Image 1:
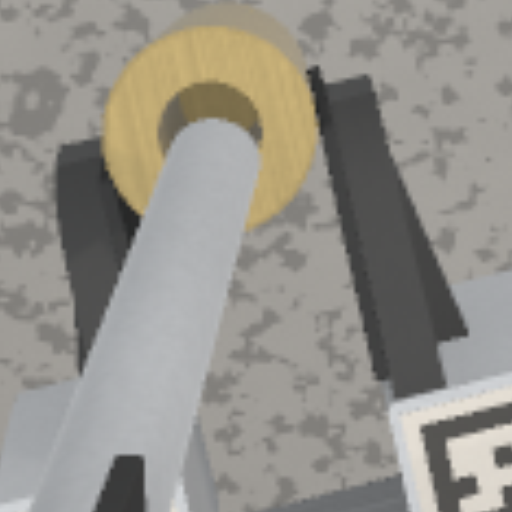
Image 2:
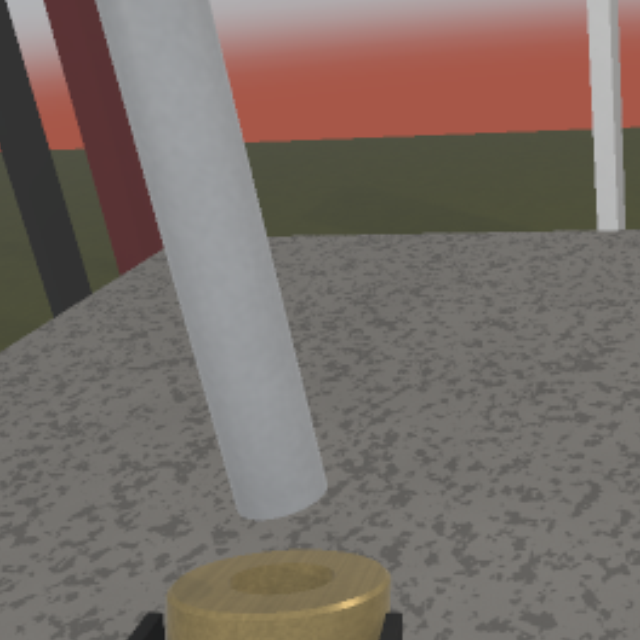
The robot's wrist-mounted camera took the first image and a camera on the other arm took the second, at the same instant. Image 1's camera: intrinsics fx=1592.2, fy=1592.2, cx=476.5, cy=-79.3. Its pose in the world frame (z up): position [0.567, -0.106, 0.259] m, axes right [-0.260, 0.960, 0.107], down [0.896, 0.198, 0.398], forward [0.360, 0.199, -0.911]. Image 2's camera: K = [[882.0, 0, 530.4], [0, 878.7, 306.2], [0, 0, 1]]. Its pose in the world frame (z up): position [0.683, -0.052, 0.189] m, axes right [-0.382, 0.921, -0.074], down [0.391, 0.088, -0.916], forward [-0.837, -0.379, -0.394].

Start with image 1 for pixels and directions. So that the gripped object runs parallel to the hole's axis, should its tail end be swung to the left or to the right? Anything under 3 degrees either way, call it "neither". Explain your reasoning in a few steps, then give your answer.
Tip at (214, 160)
30 mm back along its center line: (145, 373)
If it were straight, that would be at (194, 231)
The difference has a component of 50.5 px to the left
At about 16.37 px/mm, that's 50.5 / 16.37 = 3.1 mm
Its tail end leans asin(3.1 / 30) = 6° that way, so its tip points to the right
Final answer: Right
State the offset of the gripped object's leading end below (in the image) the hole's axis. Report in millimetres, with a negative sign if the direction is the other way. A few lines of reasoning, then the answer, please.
Tip at (214, 160), hole at (210, 132)
Gap along the axis ≈ 7.2 mm
Pushed straight in, it lands at (217, 148)
Its miss has a component of 15.8 px toward the bottom of the picture
Scale that way ≈ 11.78 px/mm
Offset = 15.8 / 11.78 = 1.3 mm
Final answer: 1.3
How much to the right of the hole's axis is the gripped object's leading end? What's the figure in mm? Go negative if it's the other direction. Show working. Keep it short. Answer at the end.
Tip at (214, 160), hole at (210, 132)
Gap along the axis ≈ 7.2 mm
Pushed straight in, it lands at (217, 148)
Its miss has a component of 7.8 px to the right
Scale that way ≈ 11.93 px/mm
Offset = 7.8 / 11.93 = 0.7 mm
Final answer: 0.7
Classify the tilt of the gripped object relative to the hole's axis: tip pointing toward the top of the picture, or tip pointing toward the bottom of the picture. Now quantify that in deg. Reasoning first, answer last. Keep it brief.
Tip at (214, 160)
30 mm back along its center line: (145, 373)
If it were straight, that would be at (194, 231)
The difference has a component of 147.0 px toward the bottom of the picture
At about 16.12 px/mm, that's 147.0 / 16.12 = 9.1 mm
Its tail end leans asin(9.1 / 30) = 18° that way, so its tip points toward the top of the picture
Final answer: 18 degrees up
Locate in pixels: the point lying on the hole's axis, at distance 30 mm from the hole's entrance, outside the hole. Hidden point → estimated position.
(190, 190)
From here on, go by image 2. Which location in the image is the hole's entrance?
(282, 577)
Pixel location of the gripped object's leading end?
(282, 496)
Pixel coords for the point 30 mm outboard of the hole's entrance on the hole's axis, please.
(285, 223)
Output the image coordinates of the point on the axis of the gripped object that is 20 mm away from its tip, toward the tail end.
(222, 264)
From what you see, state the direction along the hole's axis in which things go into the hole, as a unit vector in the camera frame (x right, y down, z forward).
[-0.01, 1.00, 0.00]
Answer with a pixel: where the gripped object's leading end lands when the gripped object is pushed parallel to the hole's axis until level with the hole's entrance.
(282, 583)
